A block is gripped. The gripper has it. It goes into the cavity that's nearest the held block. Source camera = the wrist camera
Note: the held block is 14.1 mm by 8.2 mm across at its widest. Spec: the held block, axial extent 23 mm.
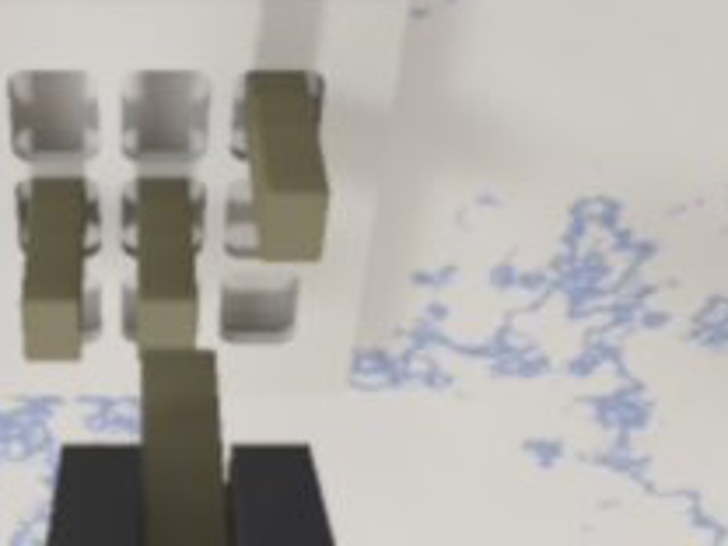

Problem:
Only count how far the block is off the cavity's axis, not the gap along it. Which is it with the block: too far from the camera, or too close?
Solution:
Too close to the camera, 1.4 mm.
